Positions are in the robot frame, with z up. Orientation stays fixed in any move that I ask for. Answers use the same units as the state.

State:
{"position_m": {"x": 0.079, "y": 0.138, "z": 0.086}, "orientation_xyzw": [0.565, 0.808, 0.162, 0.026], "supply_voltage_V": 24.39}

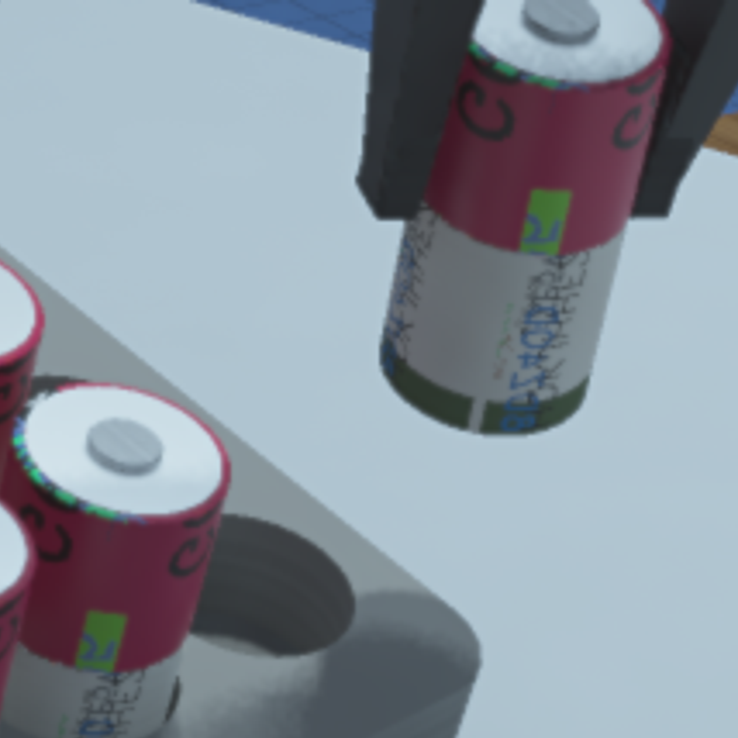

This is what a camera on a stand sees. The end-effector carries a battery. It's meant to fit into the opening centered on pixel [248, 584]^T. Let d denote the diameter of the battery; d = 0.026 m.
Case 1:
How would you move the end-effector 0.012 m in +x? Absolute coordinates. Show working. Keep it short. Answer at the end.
Now at {"x": 0.079, "y": 0.138, "z": 0.086}
Move by {"x": 0.012, "y": 0.000, "z": 0.000}
x: 0.079 + 0.012 = 0.091
y: 0.138 + 0.000 = 0.138
z: 0.086 + 0.000 = 0.086
Answer: {"x": 0.091, "y": 0.138, "z": 0.086}
